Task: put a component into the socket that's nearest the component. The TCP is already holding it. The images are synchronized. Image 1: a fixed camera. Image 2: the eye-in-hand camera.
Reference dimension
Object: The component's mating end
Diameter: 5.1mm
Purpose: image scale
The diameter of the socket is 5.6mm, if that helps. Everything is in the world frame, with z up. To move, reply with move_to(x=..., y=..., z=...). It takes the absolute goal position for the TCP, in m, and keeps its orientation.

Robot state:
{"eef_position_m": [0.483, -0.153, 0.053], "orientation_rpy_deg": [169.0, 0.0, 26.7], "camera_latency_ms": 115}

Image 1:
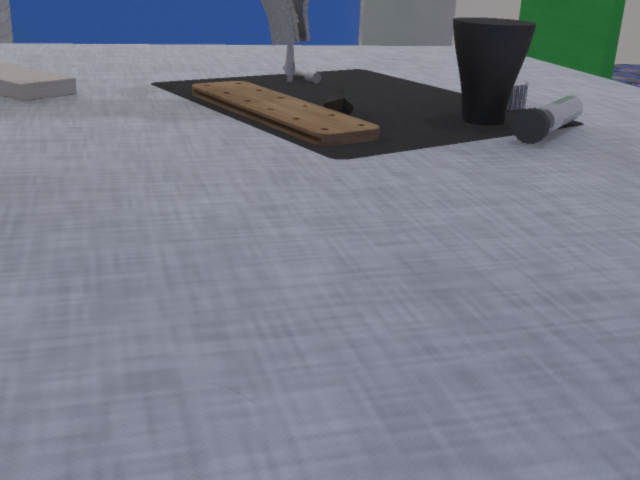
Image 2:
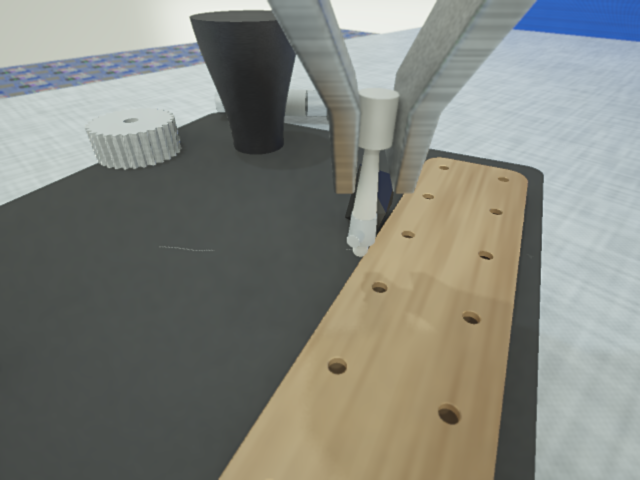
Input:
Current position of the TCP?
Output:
[0.483, -0.153, 0.053]
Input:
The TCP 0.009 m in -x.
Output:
move_to(x=0.474, y=-0.153, z=0.053)
